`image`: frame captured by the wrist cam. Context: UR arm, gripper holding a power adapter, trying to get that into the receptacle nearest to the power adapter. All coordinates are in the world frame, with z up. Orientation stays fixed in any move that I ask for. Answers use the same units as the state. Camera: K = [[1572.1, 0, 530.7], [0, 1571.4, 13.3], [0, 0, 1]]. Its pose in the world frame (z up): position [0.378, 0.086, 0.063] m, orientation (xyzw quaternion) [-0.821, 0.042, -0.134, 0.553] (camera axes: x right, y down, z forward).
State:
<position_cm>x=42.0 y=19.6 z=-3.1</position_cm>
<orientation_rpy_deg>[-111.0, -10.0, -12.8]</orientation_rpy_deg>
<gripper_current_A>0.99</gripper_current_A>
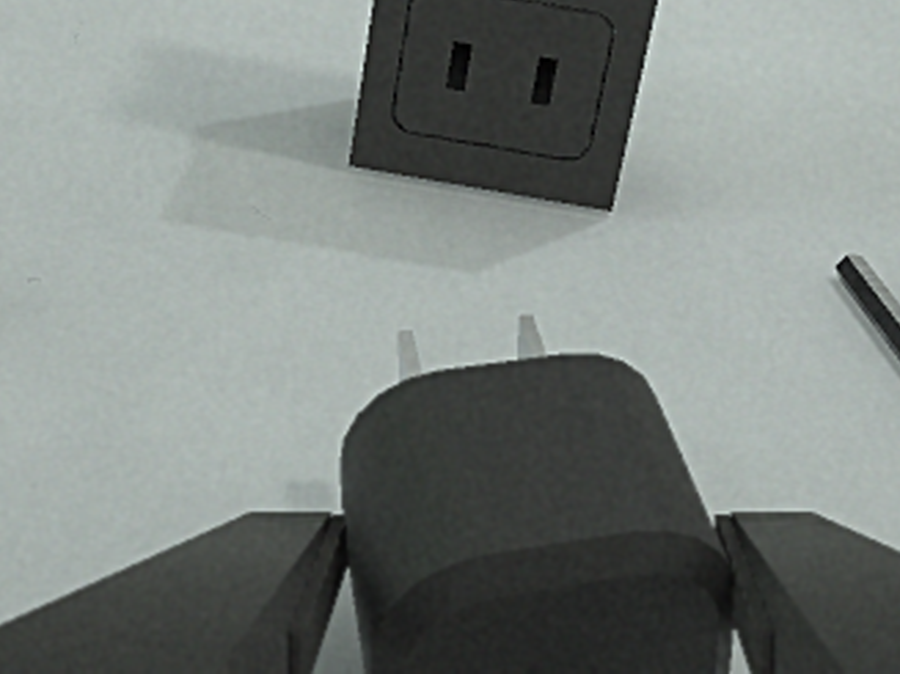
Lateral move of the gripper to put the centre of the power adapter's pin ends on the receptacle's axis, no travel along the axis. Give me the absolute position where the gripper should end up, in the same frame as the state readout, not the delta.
x=42.0 y=19.6 z=-3.0

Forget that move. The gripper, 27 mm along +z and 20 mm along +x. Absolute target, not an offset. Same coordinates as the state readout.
x=44.0 y=19.6 z=-0.4
